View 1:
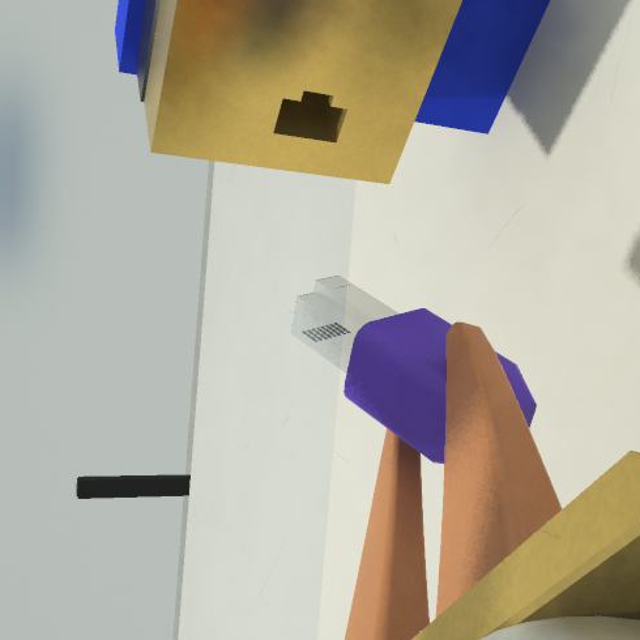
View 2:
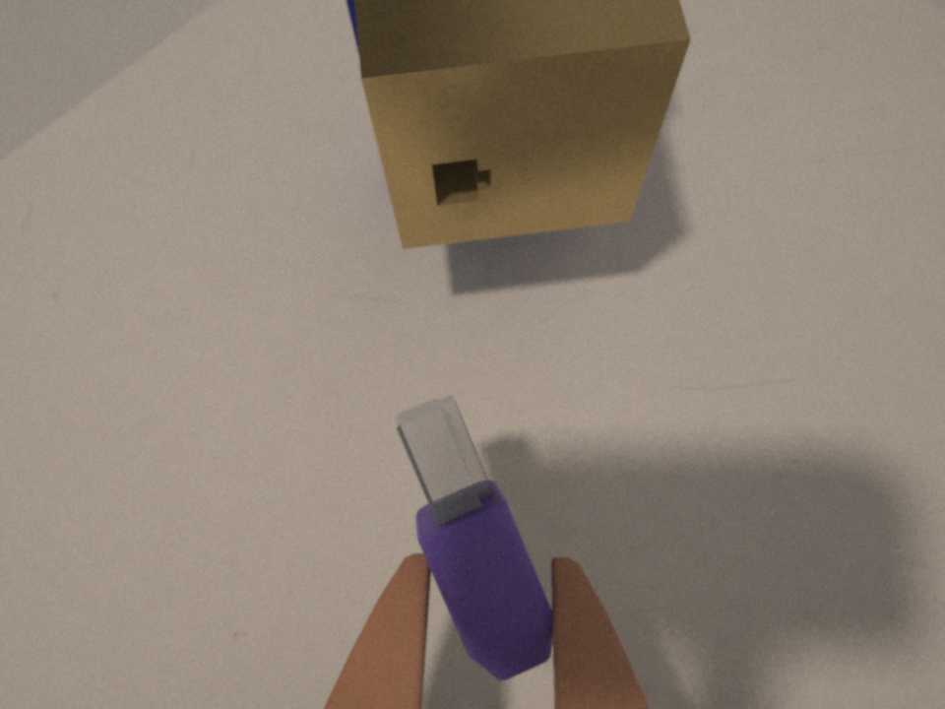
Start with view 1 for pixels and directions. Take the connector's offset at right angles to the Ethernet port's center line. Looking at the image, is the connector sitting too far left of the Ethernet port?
Yes

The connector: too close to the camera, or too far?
Too far

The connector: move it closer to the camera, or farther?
Closer

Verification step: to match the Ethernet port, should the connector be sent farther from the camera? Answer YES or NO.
NO

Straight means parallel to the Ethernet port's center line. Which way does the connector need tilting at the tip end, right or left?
Right
